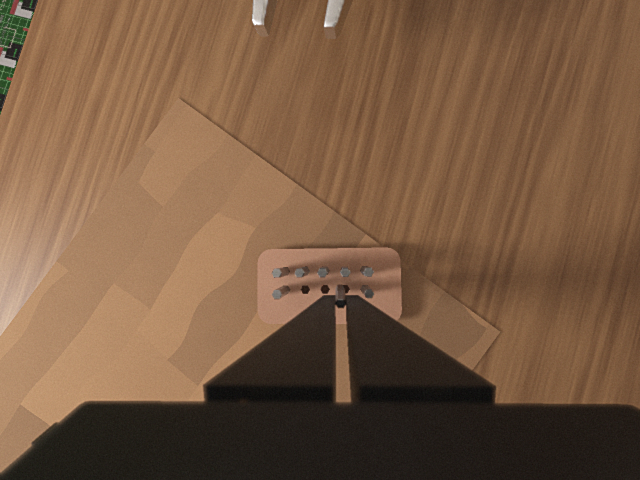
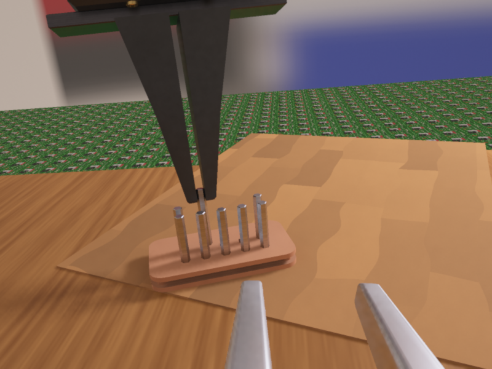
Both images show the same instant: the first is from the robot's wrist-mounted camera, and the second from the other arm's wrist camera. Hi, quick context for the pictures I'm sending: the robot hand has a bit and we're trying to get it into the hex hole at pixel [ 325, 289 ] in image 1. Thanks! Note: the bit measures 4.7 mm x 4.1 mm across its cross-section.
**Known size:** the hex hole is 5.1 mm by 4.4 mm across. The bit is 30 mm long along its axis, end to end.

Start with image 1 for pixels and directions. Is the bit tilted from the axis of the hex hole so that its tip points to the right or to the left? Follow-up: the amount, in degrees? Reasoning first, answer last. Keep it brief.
Tip at (339,288)
30 mm back along its center line: (340,303)
If it were straight, that would be at (339,294)
The difference has a component of 0.9 px to the right
At about 2.4 px/mm, that's 0.9 / 2.4 = 0.4 mm
Its tail end leans asin(0.4 / 30) = 1° that way, so its tip points to the left
Answer: Left, 1 degree
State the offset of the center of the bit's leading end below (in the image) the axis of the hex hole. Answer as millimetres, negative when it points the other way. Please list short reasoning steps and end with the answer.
Tip at (339,288), hex hole at (325,289)
Gap along the axis ≈ 1.8 mm
Pushed straight in, it lands at (339,288)
Its miss has a component of 1.5 px toward the top of the picture
Scale that way ≈ 1.97 px/mm
Offset = 1.5 / 1.97 = 0.8 mm
Answer: -0.8
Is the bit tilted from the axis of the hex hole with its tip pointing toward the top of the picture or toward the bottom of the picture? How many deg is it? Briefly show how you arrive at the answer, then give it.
Tip at (339,288)
30 mm back along its center line: (340,303)
If it were straight, that would be at (339,294)
The difference has a component of 9.5 px toward the bottom of the picture
At about 2.41 px/mm, that's 9.5 / 2.41 = 3.9 mm
Its tail end leans asin(3.9 / 30) = 7° that way, so its tip points toward the top of the picture
Answer: Up, 7 degrees
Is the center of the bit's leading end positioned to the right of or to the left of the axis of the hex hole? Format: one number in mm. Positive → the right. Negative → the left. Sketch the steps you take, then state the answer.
Tip at (339,288), hex hole at (325,289)
Gap along the axis ≈ 1.8 mm
Pushed straight in, it lands at (339,288)
Its miss has a component of 14.9 px to the right
Scale that way ≈ 1.96 px/mm
Offset = 14.9 / 1.96 = 7.6 mm
Answer: 7.6
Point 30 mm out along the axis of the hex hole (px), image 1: (321,295)
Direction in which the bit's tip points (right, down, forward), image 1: [0.05, -0.08, 1.00]
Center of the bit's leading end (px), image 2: (208,244)
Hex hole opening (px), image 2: (222,243)
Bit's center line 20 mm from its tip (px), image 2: (202,207)
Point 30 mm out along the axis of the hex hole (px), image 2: (216,191)
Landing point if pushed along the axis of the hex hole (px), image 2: (208,247)
